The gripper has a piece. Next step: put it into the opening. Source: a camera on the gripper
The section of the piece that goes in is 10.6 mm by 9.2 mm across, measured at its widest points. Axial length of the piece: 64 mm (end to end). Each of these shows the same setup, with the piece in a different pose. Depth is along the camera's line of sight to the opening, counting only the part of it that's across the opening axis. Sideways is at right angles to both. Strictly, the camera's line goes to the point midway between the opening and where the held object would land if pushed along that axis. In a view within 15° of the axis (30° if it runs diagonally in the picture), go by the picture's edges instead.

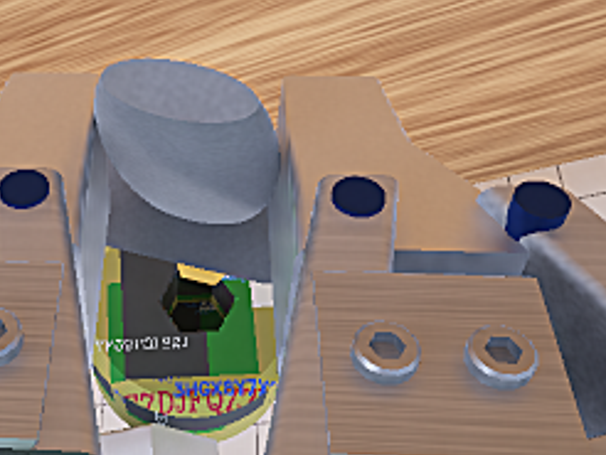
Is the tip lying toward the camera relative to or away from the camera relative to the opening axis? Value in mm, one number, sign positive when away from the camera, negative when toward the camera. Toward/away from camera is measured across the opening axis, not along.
4
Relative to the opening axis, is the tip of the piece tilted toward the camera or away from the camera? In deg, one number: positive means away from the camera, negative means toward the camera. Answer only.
9
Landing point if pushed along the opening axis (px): (203, 279)
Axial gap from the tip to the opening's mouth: 11 mm

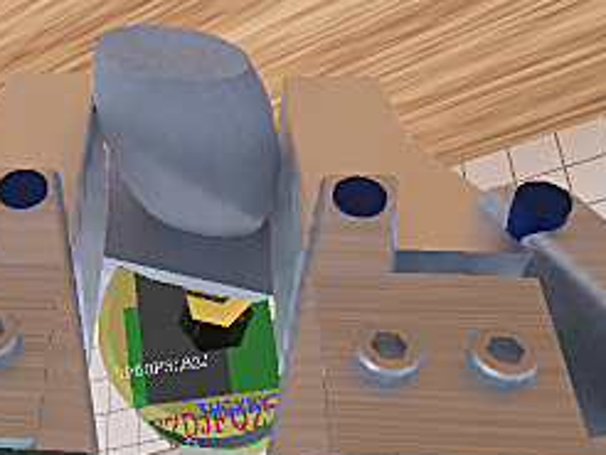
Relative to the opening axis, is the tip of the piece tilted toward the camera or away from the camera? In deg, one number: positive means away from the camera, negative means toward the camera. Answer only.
-1
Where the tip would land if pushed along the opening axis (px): (224, 315)
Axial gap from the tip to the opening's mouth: 10 mm

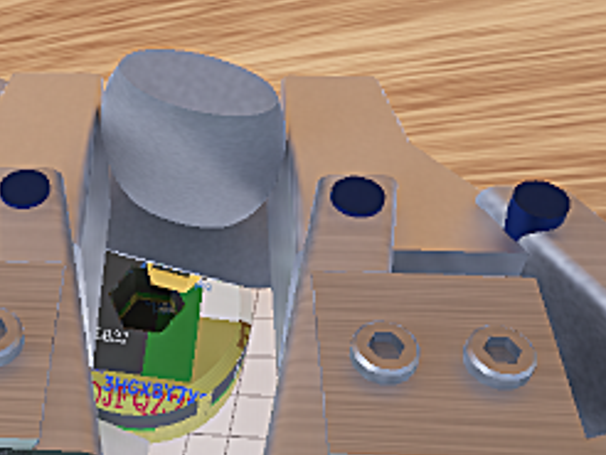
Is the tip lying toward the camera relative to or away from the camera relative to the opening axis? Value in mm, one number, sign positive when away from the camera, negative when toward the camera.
2
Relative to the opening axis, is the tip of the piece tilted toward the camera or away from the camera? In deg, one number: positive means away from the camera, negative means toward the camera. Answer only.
7
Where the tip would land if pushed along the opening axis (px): (176, 284)
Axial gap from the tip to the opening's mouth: 10 mm

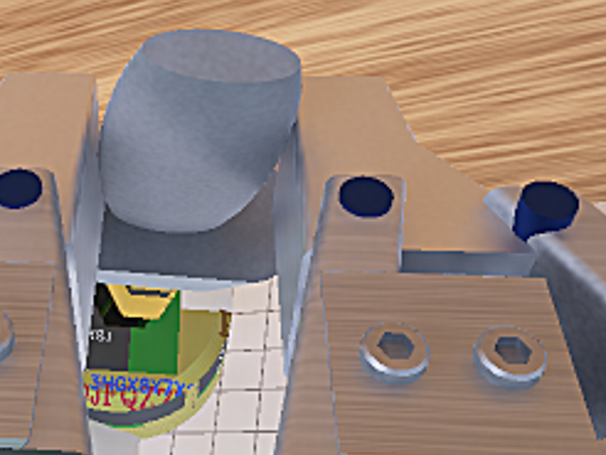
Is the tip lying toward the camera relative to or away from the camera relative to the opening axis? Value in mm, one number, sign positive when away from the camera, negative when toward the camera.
-3
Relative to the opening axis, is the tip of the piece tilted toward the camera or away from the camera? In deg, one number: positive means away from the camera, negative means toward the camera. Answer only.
2
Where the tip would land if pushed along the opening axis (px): (143, 313)
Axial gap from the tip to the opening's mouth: 11 mm

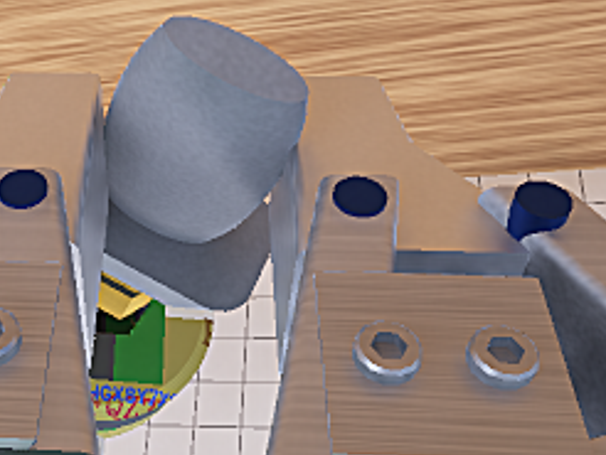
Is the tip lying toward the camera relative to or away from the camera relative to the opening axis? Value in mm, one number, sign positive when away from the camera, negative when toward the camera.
0
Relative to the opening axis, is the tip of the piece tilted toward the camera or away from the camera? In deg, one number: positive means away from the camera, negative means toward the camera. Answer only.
-3
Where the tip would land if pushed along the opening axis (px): (111, 301)
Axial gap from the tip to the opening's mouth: 8 mm

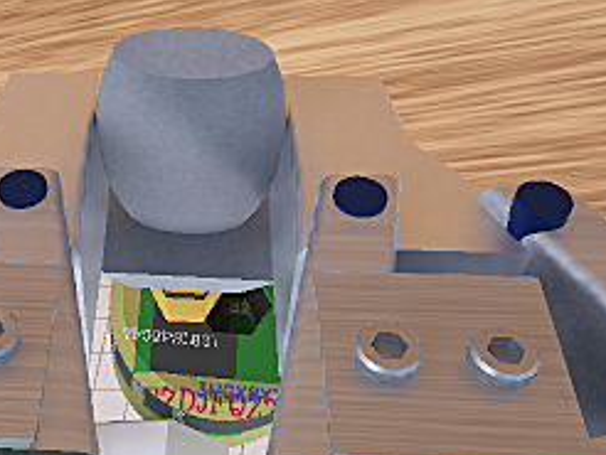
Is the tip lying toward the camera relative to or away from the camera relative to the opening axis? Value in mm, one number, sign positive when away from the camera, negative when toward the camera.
-4
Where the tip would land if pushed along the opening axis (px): (182, 310)
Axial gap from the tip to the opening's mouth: 8 mm

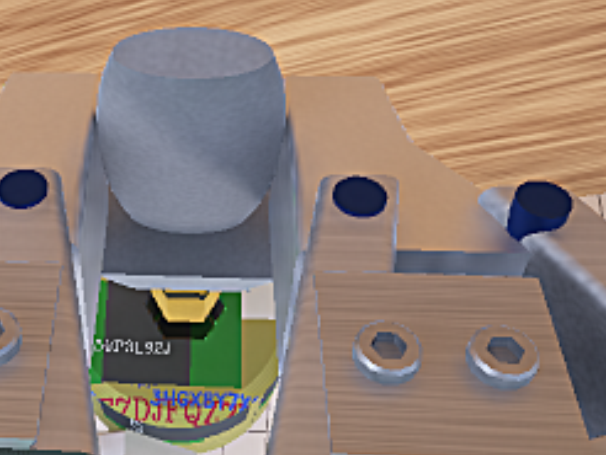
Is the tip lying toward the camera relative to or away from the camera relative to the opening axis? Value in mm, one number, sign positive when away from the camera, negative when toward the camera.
0
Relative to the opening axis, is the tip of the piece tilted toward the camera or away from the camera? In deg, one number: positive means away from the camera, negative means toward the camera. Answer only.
0
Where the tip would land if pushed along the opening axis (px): (185, 305)
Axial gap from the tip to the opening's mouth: 5 mm

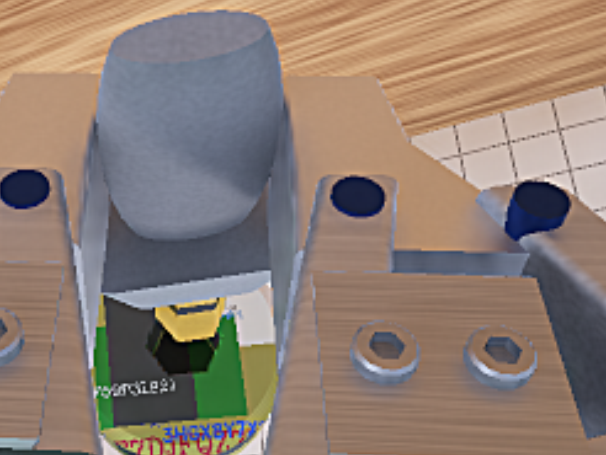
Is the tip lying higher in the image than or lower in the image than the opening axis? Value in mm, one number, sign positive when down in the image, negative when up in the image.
-1
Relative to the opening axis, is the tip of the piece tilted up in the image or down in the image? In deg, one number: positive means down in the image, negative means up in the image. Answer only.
9
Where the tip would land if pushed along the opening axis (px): (190, 331)
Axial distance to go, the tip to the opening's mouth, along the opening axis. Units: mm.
Can't tell exactly from nearly end-on: roughly 7 to 23 mm. A look from the side would help.
